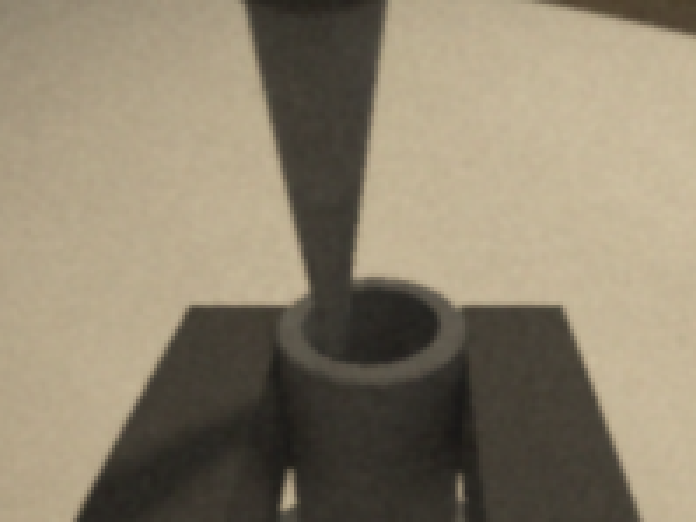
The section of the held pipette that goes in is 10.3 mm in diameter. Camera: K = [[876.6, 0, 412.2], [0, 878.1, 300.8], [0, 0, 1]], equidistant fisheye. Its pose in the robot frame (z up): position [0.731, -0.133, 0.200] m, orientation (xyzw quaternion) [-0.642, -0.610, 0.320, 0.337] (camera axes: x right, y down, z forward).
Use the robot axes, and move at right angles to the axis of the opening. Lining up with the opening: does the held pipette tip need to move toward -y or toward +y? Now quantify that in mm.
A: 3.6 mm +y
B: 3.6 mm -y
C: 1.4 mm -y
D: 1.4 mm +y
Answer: A

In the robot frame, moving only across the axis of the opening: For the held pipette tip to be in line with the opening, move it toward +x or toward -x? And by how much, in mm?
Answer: -x, 7.3 mm

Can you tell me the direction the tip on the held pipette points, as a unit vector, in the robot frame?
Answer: [-0.22, -0.02, -0.98]

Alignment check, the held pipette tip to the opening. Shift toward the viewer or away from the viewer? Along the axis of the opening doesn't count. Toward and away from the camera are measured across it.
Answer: away

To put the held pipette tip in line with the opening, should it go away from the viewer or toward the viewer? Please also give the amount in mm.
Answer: away, 7.2 mm

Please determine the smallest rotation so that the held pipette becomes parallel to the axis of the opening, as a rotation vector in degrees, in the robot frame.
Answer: [1, -15, 0]

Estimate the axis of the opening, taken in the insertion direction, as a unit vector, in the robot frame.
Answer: [0.04, 0.00, -1.00]

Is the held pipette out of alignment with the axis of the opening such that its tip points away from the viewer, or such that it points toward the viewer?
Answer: away

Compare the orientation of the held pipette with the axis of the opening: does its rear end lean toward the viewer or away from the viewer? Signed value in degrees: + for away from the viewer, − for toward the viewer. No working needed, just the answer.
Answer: -15

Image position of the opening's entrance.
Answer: (370, 324)

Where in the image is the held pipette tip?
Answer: (333, 347)

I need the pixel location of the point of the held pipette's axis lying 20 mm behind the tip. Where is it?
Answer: (324, 187)

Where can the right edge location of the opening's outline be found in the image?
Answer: (439, 320)

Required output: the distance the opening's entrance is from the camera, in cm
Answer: 9.2 cm

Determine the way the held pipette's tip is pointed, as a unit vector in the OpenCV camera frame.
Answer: [-0.03, 0.68, 0.73]

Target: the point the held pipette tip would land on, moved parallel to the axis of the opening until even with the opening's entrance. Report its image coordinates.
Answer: (335, 366)

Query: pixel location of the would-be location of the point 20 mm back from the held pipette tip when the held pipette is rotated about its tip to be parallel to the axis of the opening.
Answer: (323, 155)

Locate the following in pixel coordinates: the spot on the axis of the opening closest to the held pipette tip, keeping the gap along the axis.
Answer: (370, 305)
